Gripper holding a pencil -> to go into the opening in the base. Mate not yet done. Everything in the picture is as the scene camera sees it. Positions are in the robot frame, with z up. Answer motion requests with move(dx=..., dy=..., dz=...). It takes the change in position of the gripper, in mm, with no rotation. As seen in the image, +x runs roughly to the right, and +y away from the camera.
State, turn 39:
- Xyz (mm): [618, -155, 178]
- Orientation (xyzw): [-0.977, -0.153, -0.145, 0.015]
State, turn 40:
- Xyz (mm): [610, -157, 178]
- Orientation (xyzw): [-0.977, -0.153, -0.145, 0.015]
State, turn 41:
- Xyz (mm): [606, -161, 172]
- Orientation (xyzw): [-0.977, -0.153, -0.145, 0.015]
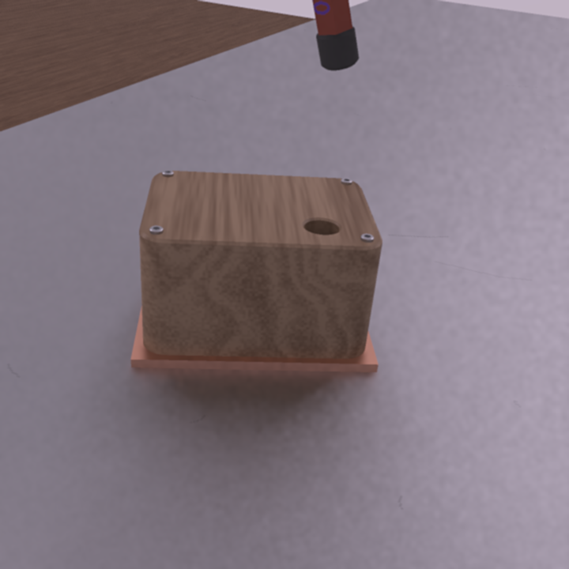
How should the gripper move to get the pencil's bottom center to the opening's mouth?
move(dx=0, dy=0, dz=-51)

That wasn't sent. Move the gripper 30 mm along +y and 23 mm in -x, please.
move(dx=-23, dy=30, dz=0)

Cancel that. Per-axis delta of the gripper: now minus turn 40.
[-4, -4, -6]
